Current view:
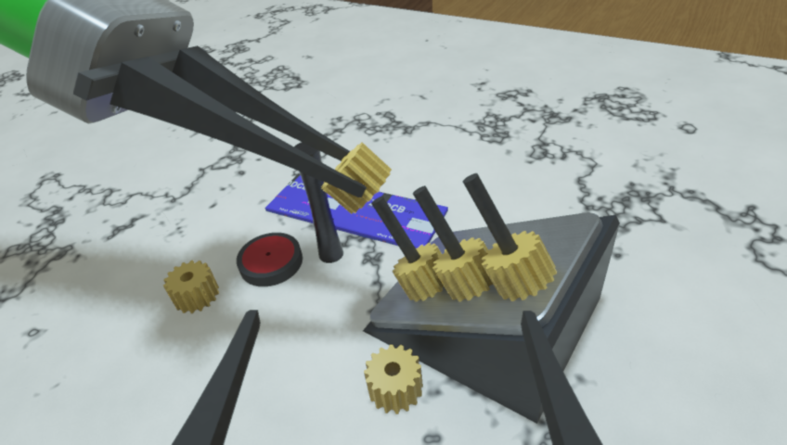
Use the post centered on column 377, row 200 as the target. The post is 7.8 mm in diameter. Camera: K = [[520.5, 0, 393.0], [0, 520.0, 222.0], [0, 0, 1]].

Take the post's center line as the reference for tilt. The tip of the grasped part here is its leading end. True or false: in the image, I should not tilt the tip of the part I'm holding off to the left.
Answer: False
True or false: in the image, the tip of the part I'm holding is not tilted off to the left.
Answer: True
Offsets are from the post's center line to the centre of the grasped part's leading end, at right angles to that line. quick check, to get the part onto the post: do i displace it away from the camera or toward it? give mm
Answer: away from the camera, 26.2 mm
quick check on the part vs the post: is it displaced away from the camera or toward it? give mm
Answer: toward the camera, 26.2 mm
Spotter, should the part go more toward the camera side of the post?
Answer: No
